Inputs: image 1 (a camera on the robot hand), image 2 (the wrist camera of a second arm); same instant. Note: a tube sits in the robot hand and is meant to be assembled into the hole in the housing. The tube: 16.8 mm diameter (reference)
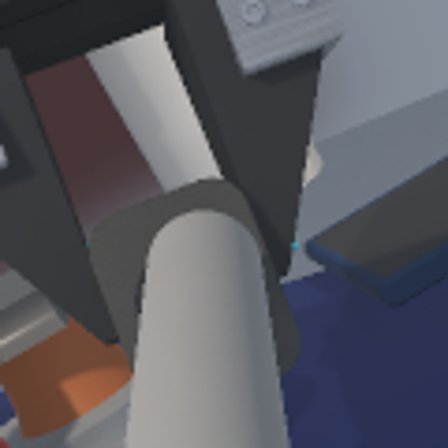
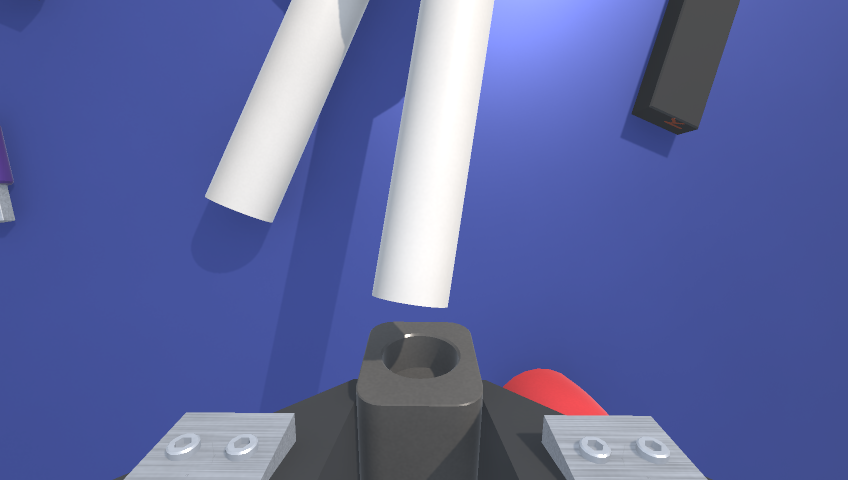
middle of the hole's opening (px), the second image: [420, 353]
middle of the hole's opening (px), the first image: [195, 300]
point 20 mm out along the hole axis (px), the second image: [421, 275]
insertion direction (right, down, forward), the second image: [-0.01, 0.96, 0.28]
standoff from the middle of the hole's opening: 15.5 mm
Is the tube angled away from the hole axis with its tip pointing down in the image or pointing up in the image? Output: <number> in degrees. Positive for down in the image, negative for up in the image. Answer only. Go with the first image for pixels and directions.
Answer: -22
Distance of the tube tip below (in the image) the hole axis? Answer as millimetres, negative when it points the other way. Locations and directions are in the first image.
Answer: -4.0
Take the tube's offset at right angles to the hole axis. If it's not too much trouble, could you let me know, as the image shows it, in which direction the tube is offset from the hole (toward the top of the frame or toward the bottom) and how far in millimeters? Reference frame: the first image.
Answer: Toward the top of the frame, 4.0 mm
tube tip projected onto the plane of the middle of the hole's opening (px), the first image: [202, 275]
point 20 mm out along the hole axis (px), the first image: [197, 291]
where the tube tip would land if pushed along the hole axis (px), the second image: [409, 361]
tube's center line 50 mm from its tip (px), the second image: [444, 82]
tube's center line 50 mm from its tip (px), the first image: [206, 391]
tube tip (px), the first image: [204, 265]
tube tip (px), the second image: [409, 300]
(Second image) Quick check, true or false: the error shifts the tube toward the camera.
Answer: True
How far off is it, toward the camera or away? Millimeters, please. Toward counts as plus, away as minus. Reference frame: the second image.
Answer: +3.3 mm
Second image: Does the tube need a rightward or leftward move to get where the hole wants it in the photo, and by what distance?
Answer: Rightward, 2.5 mm
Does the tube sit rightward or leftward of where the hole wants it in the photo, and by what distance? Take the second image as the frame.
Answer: Leftward, 2.5 mm
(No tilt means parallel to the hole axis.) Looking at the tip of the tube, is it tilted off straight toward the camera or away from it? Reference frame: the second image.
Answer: Toward
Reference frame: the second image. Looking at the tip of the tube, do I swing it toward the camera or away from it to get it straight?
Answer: Away
